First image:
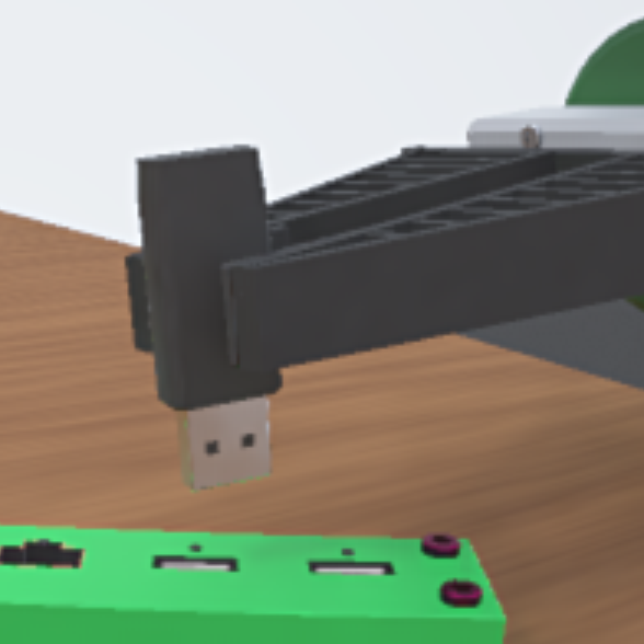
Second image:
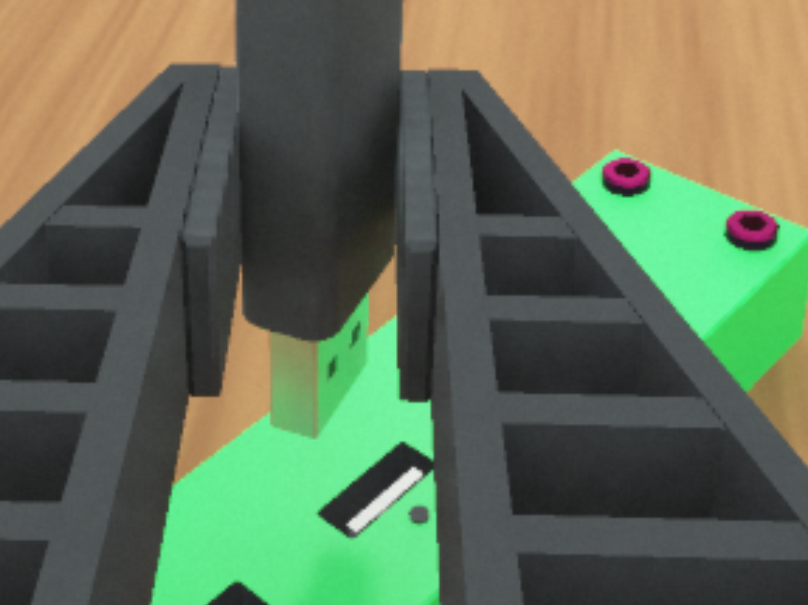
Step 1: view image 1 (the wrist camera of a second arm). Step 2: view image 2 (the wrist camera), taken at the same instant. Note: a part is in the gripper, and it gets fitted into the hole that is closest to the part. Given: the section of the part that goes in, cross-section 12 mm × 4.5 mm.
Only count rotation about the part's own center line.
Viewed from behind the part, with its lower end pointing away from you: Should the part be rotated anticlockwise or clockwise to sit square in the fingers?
Anticlockwise
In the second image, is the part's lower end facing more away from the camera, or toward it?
Away
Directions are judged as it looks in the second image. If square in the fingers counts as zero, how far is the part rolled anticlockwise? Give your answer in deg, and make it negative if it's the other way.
-22
